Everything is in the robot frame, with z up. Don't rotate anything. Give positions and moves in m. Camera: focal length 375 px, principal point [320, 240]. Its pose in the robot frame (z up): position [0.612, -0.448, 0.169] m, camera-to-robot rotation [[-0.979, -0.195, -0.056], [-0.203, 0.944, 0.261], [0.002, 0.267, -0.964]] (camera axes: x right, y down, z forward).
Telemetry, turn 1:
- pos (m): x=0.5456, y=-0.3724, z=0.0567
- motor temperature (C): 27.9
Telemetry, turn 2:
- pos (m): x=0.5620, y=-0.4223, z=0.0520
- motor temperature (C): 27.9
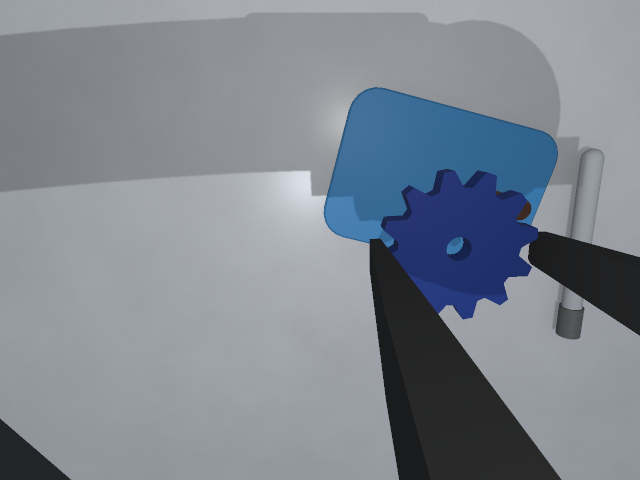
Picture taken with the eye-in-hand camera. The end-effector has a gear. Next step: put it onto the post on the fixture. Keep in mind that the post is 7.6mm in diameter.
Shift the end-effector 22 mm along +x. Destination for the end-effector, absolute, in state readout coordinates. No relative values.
x=0.5840, y=-0.4223, z=0.0520

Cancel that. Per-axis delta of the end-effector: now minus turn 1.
x=0.0164, y=-0.0499, z=-0.0047

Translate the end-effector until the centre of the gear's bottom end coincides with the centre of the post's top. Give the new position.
x=0.5401, y=-0.4372, z=0.0461

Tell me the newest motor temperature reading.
27.9 C
